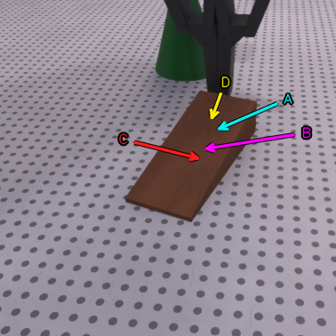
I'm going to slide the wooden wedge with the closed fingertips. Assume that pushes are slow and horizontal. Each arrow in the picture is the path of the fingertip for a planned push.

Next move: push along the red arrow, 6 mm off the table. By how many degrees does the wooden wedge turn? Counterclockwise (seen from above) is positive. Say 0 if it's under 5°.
30
